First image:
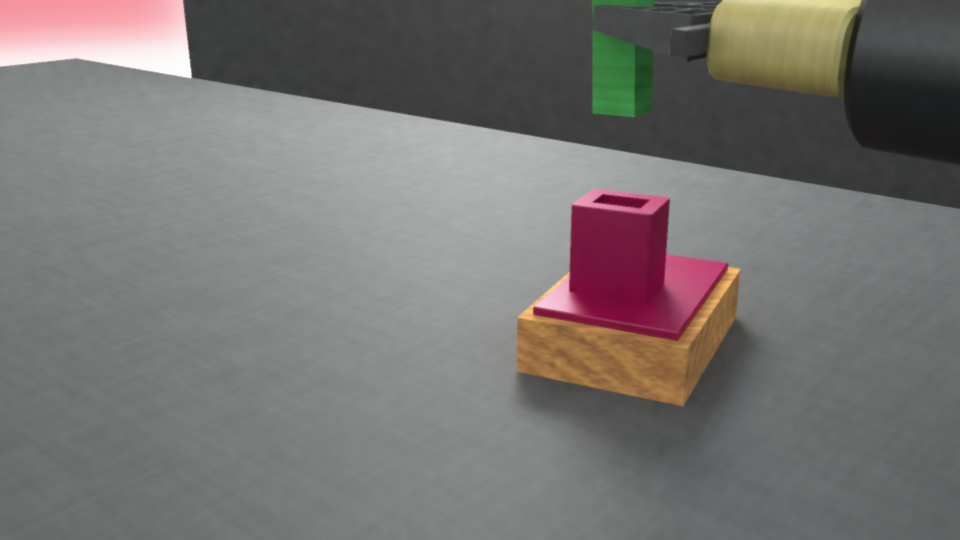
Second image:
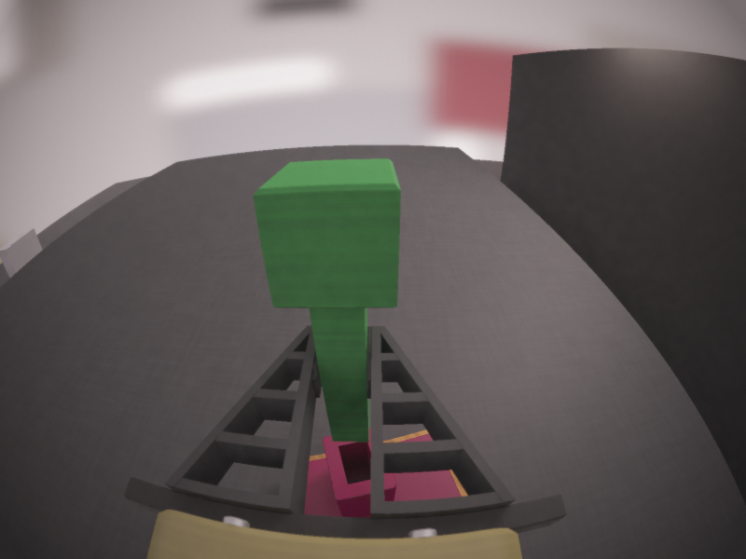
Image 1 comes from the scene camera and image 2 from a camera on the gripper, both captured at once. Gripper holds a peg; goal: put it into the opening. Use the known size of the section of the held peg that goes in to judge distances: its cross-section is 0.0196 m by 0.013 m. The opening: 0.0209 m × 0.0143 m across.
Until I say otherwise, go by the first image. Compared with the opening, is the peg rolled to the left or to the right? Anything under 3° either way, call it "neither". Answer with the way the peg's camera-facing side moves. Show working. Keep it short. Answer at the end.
Across its bottom, its midline runs from (601, 110) to (643, 114)
Matched to the opening, that would run from (598, 111) to (646, 113)
So it's rolled about 15° to the left
Final answer: left
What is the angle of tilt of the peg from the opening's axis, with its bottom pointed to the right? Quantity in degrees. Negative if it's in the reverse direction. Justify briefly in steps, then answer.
Bottom at (622, 112)
20 mm back along its center line: (622, 61)
If it were straight, that would be at (624, 61)
The difference has a component of 2.0 px to the left
At about 2.57 px/mm, that's 2.0 / 2.57 = 0.8 mm
Its top leans asin(0.8 / 20) = 2° that way, so its bottom points to the right
Final answer: 2
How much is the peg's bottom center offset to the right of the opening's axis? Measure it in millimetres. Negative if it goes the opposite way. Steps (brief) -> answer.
Bottom at (622, 112), opening at (621, 201)
Gap along the axis ≈ 36.7 mm
Pushed straight in, it lands at (617, 201)
Its miss has a component of 3.3 px to the left
Scale that way ≈ 2.44 px/mm
Offset = 3.3 / 2.44 = 1.4 mm
Final answer: -1.4
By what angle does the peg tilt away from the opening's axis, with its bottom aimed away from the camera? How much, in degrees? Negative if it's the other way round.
-1
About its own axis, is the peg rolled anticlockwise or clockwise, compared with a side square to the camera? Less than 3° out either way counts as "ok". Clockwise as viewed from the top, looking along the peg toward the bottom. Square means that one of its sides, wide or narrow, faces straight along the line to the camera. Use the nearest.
clockwise
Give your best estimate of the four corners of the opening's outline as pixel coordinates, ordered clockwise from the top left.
(591, 202), (602, 194), (650, 199), (640, 208)
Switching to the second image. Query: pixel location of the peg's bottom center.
(351, 419)
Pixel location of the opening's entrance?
(357, 461)
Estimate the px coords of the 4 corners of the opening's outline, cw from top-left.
(338, 446), (367, 439), (378, 477), (347, 484)
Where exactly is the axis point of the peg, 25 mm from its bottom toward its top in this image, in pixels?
(347, 376)
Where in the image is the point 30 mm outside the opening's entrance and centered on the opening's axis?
(354, 431)
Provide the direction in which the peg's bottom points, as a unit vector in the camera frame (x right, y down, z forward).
[0.01, 0.85, 0.52]
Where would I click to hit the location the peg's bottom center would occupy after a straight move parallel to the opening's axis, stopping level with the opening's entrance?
(356, 459)
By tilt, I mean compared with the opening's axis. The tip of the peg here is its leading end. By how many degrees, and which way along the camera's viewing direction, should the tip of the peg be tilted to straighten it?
3° away from the camera
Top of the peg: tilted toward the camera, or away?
Away
